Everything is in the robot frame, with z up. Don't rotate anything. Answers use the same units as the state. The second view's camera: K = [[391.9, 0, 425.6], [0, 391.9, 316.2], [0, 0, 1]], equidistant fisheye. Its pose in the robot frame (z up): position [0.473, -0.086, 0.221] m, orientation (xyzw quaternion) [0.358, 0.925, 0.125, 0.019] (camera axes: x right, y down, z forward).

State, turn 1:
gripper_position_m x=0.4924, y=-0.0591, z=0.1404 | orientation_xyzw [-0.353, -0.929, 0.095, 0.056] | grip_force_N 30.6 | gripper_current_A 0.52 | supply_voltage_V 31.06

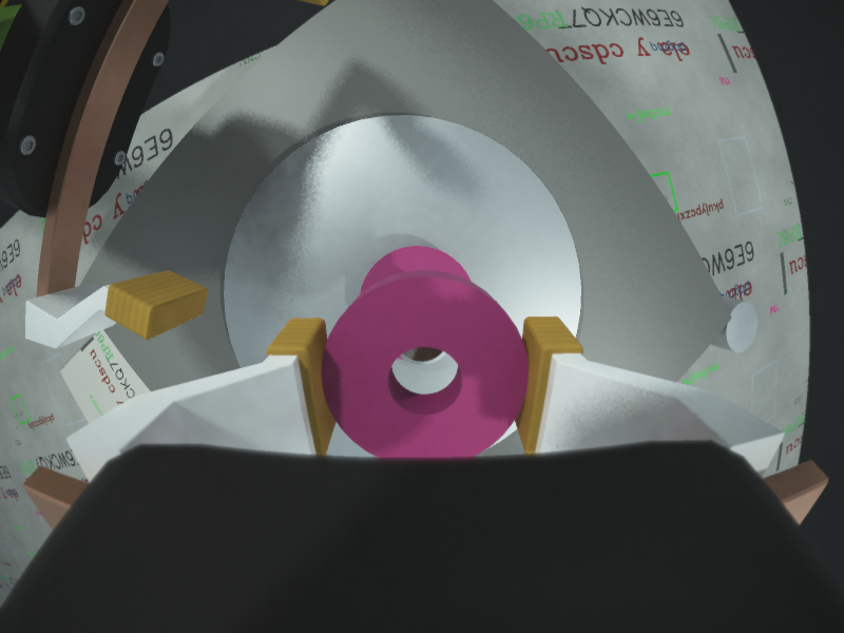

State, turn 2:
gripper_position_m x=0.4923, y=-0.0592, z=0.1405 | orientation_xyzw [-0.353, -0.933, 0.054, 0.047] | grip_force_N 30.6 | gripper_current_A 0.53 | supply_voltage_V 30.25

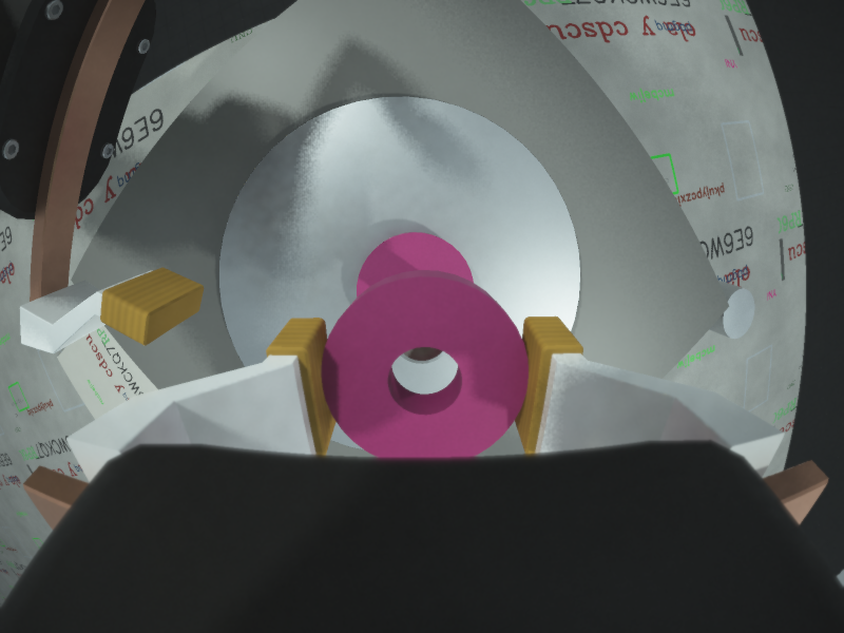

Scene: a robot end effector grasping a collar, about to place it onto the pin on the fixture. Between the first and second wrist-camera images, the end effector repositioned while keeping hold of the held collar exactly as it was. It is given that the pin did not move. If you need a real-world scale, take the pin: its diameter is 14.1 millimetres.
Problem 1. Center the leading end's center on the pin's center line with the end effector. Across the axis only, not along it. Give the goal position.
x=0.4887, y=-0.0639, z=0.1405

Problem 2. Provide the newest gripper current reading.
0.53 A

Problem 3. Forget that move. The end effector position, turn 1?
x=0.4924, y=-0.0591, z=0.1404
